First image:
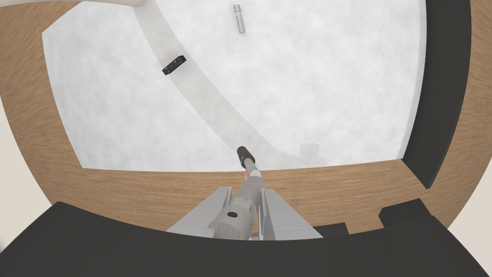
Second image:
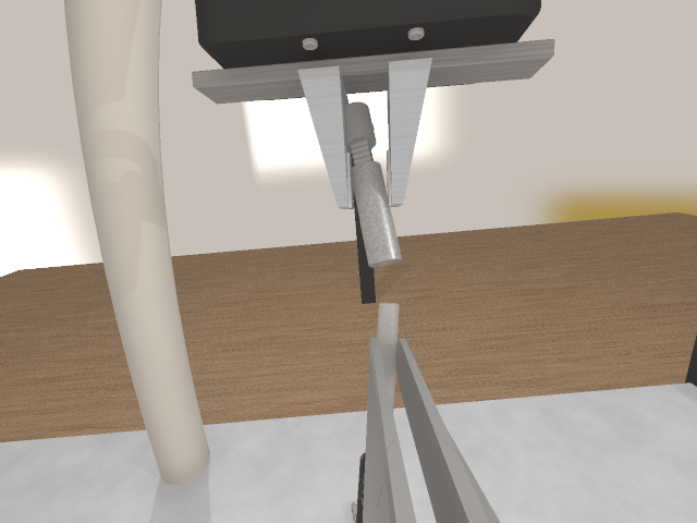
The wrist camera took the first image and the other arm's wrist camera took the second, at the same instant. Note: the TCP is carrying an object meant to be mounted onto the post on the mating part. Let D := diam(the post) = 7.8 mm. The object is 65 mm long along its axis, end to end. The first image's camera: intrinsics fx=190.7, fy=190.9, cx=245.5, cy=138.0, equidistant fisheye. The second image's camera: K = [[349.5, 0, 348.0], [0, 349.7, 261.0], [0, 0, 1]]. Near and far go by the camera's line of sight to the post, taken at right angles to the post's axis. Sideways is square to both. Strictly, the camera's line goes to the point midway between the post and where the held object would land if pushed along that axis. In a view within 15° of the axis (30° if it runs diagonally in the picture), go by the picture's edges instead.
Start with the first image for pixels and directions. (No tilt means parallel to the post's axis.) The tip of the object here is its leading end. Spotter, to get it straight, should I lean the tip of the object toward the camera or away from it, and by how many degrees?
Toward the camera, 8.1°
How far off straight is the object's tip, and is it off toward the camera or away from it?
8.1°, away from the camera
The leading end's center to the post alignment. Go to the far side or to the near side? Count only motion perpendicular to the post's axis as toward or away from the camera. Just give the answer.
near side
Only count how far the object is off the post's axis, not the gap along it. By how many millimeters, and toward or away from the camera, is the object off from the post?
1.6 mm away from the camera.
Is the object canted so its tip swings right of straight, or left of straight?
Right
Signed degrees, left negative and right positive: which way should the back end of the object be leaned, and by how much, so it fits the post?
+13.0°
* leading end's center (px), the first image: (254, 186)
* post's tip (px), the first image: (255, 175)
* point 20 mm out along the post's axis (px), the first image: (260, 183)
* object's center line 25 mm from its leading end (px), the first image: (247, 199)
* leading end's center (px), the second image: (385, 263)
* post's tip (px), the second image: (389, 302)
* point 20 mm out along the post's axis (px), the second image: (392, 252)
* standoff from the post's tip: 14.9 mm
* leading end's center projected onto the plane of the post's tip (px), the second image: (383, 302)
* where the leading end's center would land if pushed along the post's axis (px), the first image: (252, 179)
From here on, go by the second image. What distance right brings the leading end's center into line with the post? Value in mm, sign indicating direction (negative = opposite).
+2.3
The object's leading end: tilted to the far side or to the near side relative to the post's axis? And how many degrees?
0.9° to the near side
